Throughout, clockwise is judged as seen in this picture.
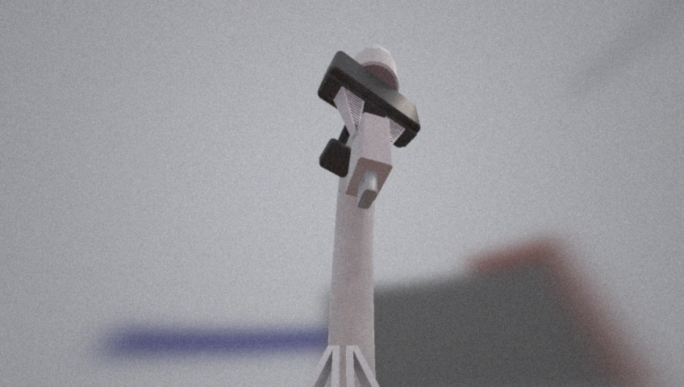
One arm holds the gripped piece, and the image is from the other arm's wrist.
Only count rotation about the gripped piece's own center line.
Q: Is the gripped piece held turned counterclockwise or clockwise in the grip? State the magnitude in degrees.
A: 18° counterclockwise

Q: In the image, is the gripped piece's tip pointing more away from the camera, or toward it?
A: toward

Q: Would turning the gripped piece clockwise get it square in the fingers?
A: yes
